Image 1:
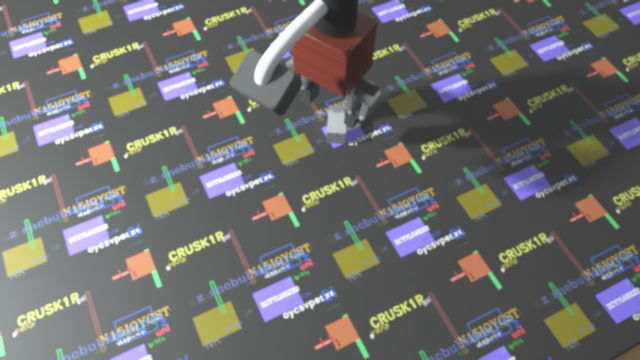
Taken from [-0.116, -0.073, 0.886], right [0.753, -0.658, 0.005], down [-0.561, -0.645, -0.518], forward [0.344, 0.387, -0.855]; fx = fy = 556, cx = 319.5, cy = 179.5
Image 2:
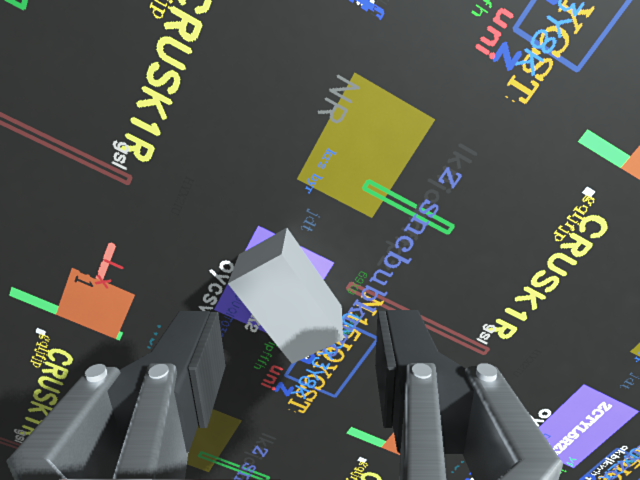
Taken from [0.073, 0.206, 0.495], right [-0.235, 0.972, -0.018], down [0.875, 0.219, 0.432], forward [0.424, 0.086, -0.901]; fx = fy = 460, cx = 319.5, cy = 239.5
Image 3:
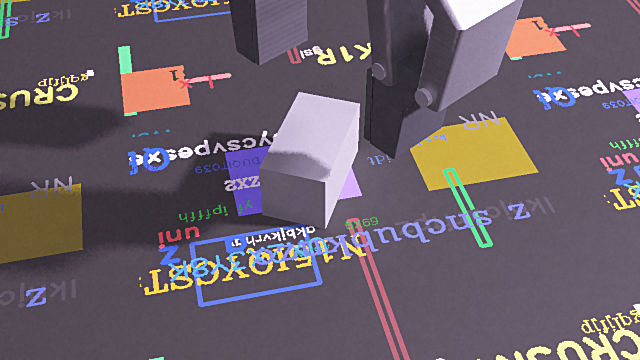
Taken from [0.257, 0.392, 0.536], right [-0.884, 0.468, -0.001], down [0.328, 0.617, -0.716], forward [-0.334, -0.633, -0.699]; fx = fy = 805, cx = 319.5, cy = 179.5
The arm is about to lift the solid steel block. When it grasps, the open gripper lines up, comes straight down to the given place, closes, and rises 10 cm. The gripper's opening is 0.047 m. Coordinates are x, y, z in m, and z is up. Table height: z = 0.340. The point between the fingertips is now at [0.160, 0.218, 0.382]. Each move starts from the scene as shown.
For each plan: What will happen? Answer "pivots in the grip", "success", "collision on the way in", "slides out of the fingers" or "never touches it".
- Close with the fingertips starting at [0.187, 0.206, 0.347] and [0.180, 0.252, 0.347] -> slides out of the fingers
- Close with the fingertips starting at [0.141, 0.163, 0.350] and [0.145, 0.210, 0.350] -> collision on the way in
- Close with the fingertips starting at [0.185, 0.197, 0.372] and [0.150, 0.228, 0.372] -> never touches it
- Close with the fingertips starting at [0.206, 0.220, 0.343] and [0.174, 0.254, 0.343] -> never touches it
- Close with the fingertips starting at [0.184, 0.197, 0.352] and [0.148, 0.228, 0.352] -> success
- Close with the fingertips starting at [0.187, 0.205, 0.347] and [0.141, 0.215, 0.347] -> success
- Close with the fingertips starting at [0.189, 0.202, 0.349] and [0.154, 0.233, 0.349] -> success
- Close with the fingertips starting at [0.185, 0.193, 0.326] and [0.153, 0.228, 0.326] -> collision on the way in
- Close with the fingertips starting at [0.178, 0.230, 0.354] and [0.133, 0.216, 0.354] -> collision on the way in
